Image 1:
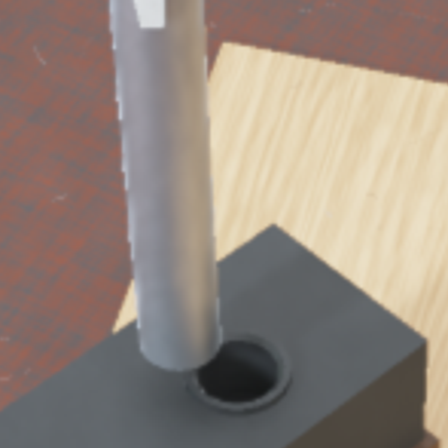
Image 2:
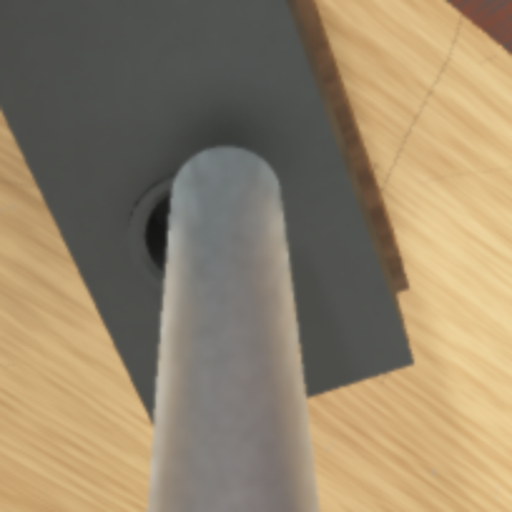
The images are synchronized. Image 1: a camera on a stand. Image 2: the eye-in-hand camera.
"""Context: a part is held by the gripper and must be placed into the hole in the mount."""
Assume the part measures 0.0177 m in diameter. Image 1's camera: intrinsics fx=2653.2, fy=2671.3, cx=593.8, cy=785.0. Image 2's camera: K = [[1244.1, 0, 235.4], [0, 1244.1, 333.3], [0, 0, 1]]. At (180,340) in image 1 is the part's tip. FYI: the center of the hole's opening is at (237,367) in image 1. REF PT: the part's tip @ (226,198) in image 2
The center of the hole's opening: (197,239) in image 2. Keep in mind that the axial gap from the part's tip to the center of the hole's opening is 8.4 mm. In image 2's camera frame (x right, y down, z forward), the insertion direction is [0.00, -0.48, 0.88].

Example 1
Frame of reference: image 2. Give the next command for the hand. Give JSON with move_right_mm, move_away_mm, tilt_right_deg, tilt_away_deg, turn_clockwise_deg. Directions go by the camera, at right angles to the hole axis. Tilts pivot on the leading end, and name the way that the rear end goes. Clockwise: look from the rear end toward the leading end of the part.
{"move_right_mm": -4.5, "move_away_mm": 11.3, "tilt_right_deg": -1, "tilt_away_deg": 0, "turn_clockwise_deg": 0}
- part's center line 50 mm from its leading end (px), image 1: (168,167)
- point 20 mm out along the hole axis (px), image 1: (234,304)
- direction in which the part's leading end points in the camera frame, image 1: [-0.08, 0.56, 0.83]
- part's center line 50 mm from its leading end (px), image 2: (229,351)
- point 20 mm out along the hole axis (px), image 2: (193,291)
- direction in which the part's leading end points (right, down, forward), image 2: [-0.02, -0.48, 0.88]
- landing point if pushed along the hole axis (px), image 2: (226,179)
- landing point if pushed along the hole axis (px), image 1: (181,366)
